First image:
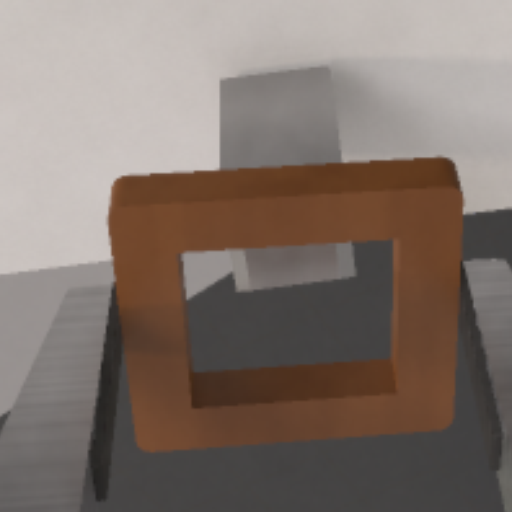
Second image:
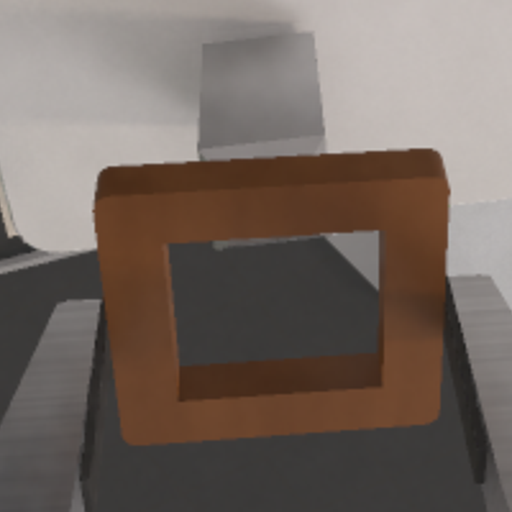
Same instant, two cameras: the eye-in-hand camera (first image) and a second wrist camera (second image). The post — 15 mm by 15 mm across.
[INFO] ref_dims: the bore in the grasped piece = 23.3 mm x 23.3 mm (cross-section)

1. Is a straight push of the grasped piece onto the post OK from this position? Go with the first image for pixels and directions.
Not yet. Tilt the grasped piece's tail end 2° further from the camera, pivoting on its leading end. Roll it 5° anticlockwise, as seen from its tail end. Shift the grasped piece 3.7 mm further from the camera. Then guide it straight on.
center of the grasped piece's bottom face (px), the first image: [290, 292]
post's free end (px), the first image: [290, 252]
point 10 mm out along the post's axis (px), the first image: [295, 316]
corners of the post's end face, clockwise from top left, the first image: [239, 225], [331, 213], [340, 278], [251, 290]
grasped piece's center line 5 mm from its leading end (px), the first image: [292, 325]
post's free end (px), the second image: [269, 204]
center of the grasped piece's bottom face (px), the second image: [276, 285]
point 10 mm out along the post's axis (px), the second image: [271, 260]
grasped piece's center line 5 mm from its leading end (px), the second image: [277, 318]
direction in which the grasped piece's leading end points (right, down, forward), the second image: [-0.08, -0.47, 0.88]
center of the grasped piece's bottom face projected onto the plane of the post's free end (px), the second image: [273, 228]
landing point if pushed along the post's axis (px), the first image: [286, 230]
